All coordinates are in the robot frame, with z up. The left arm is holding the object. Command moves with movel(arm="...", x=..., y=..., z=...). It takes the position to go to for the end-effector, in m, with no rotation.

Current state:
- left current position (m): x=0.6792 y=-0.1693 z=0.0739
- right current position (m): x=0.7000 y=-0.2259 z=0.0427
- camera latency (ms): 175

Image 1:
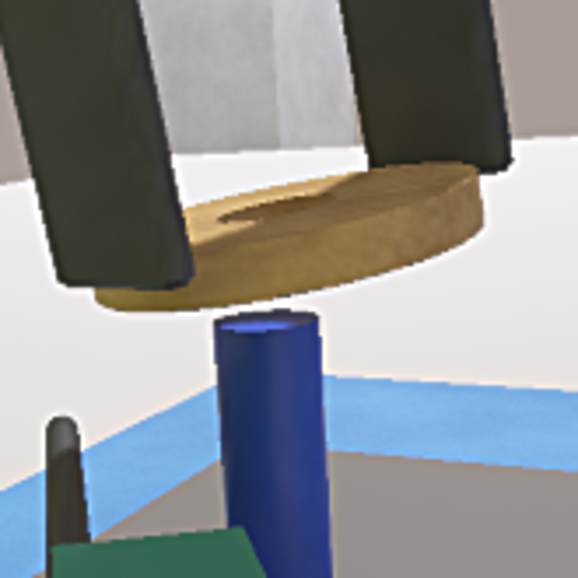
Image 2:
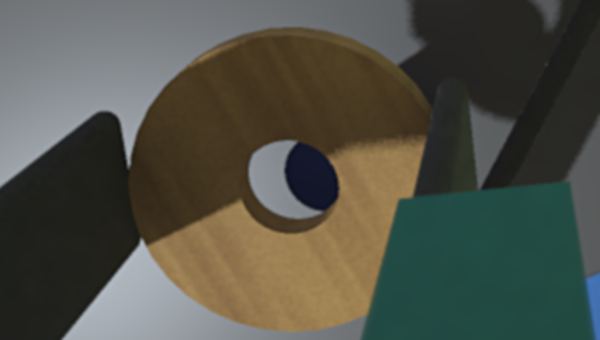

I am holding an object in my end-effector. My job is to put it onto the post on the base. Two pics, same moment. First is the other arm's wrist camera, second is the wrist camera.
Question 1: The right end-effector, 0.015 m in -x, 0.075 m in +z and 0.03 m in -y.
movel(arm="right", x=0.6850, y=-0.2559, z=0.1177)

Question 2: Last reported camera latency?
175 ms
